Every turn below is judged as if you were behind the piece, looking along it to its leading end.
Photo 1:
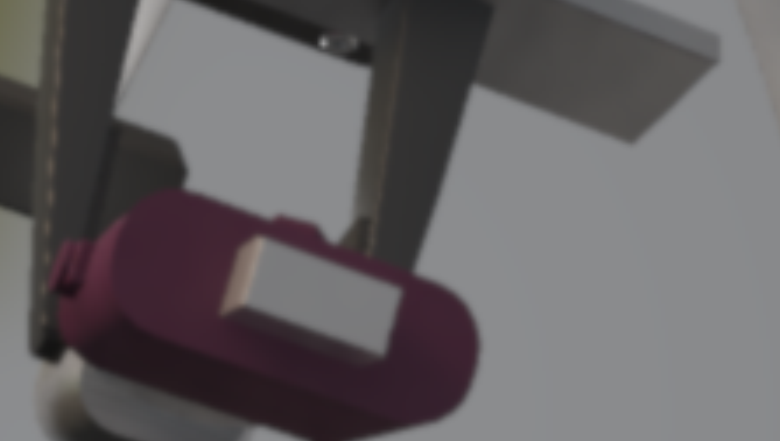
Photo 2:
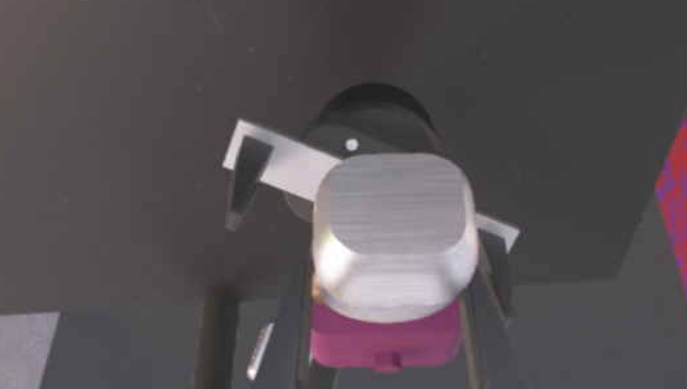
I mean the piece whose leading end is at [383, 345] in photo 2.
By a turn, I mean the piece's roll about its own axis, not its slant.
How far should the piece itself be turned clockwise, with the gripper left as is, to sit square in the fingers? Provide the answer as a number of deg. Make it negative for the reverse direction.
1.2

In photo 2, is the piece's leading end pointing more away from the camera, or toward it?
Away

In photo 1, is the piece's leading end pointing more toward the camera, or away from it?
Toward
